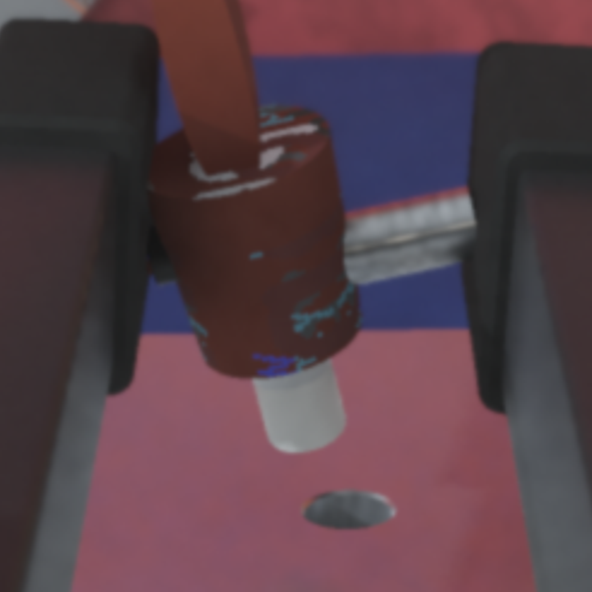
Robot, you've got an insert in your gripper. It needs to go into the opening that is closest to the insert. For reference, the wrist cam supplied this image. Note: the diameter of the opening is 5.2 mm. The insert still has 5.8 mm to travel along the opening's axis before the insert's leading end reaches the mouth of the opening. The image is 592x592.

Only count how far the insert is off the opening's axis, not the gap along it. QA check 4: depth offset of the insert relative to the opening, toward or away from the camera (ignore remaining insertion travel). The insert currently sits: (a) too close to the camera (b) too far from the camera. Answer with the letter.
a

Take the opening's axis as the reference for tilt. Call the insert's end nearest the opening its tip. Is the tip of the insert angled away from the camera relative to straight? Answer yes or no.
yes

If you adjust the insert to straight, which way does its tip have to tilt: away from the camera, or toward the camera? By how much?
Toward the camera, 10 degrees

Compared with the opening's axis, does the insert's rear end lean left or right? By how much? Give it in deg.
left, 12°

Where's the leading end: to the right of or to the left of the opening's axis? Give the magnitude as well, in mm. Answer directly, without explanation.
left, 2.3 mm

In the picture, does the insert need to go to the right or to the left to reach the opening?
It needs to go to the right.
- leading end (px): (307, 430)
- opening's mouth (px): (348, 509)
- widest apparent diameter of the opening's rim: 88 px
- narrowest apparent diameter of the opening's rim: 36 px
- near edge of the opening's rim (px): (348, 528)
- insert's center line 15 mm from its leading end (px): (247, 201)
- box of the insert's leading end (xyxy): [269, 408, 346, 453]
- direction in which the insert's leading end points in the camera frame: [0.22, 0.91, 0.36]
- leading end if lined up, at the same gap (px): (346, 416)
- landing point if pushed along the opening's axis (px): (309, 524)
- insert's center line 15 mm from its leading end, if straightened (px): (303, 178)
